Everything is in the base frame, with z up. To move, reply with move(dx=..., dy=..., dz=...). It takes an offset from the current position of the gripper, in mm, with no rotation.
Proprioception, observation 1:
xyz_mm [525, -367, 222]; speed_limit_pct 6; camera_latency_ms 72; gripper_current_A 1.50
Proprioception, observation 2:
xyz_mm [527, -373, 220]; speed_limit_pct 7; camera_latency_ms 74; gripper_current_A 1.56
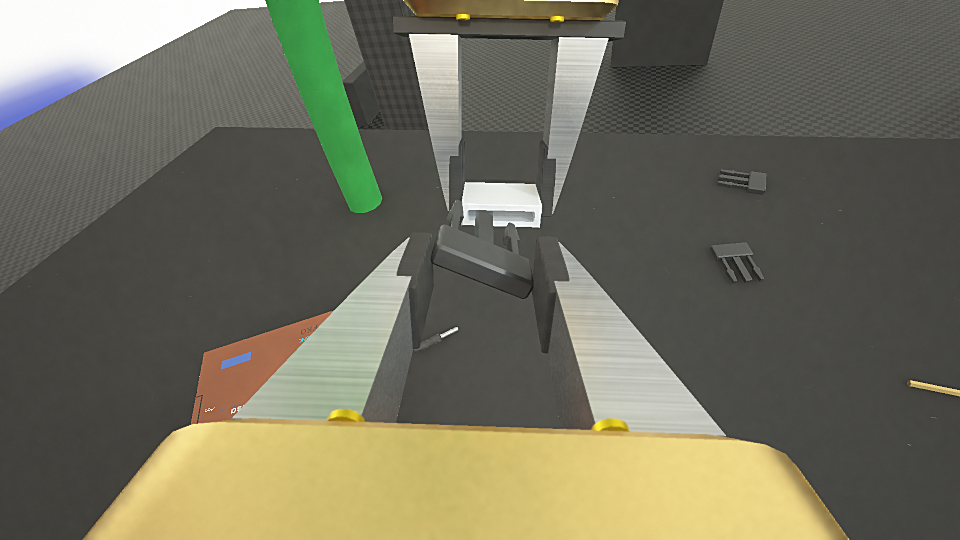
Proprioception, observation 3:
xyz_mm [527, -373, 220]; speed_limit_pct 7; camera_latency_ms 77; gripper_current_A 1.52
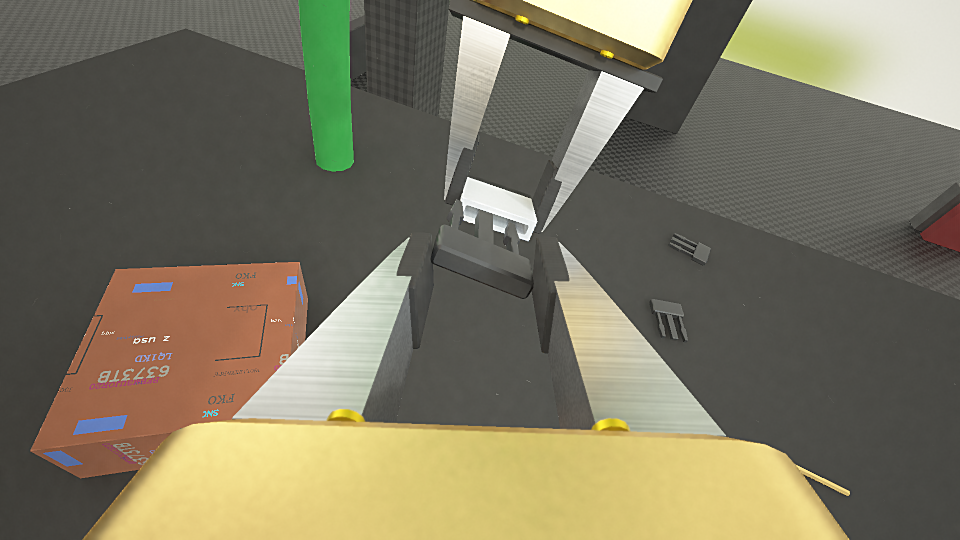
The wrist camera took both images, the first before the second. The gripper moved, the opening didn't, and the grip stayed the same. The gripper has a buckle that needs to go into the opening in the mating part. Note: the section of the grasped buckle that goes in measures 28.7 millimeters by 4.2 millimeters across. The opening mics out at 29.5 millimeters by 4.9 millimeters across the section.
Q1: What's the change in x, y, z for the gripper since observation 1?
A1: [2, -6, -2]
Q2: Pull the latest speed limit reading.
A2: 7%
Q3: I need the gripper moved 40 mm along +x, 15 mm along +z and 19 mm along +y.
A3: move(dx=40, dy=19, dz=15)
